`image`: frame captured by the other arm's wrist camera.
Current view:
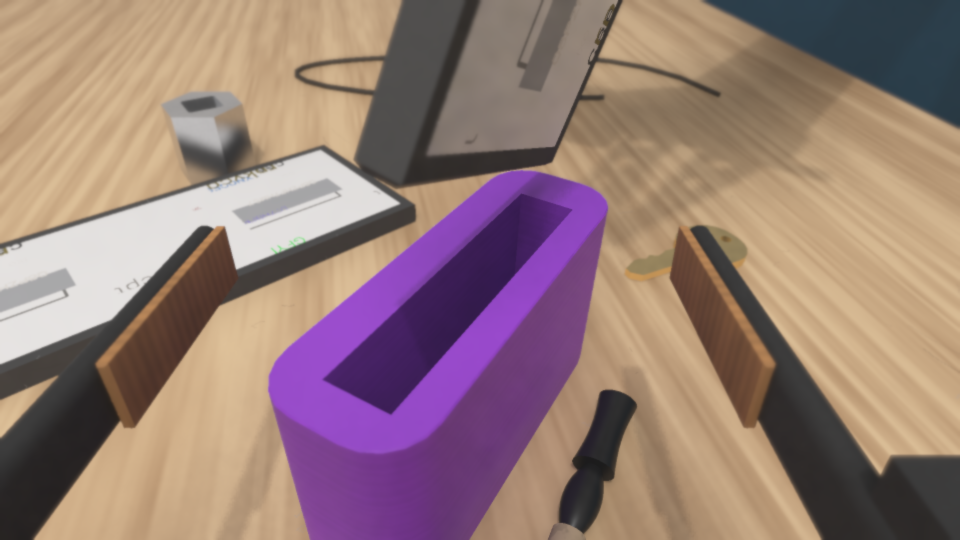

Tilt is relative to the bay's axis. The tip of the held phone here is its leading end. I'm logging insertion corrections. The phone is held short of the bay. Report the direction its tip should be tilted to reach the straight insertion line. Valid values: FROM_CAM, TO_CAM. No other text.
FROM_CAM
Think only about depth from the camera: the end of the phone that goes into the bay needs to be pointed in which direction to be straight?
Away from the camera
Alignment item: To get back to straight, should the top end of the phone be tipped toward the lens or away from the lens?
The top end should be tipped 14° toward the lens.
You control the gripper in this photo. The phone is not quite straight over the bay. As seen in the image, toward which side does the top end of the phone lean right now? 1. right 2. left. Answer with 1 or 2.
1
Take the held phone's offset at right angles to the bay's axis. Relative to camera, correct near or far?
Near
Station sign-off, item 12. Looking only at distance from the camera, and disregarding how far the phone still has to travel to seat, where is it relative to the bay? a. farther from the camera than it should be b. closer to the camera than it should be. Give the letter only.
a
